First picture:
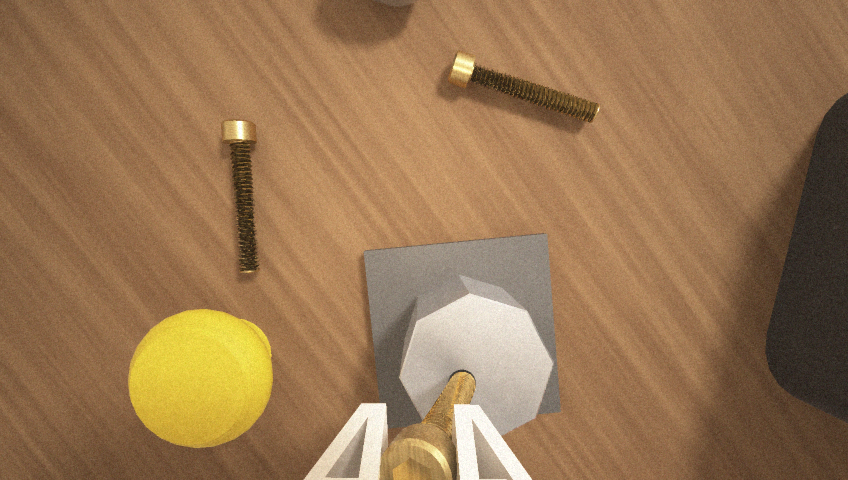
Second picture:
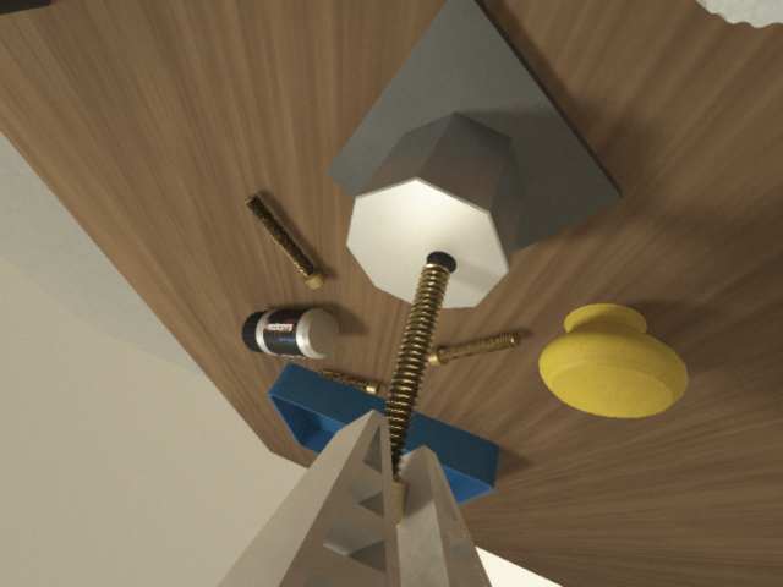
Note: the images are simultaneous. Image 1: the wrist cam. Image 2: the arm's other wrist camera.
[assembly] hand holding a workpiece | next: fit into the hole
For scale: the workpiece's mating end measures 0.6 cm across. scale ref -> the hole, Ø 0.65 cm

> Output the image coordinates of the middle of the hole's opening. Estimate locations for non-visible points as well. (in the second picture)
[441, 263]
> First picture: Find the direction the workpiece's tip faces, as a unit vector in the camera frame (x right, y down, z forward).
[0.23, 0.10, 0.97]
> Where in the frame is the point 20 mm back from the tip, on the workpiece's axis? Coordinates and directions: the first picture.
[447, 413]
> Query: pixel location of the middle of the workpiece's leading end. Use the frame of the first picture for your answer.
[462, 384]
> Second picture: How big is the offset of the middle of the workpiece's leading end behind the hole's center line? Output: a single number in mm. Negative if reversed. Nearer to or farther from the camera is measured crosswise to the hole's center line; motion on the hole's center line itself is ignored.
0
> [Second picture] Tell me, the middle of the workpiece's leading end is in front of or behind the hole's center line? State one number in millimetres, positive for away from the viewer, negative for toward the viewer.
0
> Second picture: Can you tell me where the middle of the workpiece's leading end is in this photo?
[436, 270]
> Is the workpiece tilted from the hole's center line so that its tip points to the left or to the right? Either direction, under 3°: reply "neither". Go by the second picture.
Left
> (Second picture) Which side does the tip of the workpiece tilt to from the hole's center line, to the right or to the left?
Left
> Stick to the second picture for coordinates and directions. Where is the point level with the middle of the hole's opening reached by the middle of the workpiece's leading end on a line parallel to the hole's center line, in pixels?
[438, 264]
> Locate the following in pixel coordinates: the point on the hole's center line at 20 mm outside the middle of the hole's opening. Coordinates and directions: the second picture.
[411, 341]
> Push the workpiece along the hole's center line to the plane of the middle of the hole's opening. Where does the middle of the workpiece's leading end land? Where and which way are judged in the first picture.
[462, 381]
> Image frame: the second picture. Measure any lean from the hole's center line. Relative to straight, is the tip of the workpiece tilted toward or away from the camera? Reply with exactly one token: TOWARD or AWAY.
TOWARD
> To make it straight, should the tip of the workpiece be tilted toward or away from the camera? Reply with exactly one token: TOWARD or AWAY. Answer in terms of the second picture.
AWAY
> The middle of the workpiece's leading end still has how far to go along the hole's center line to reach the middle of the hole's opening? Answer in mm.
2 mm
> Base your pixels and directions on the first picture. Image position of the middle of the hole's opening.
[461, 383]
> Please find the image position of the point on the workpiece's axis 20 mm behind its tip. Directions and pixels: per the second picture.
[411, 364]
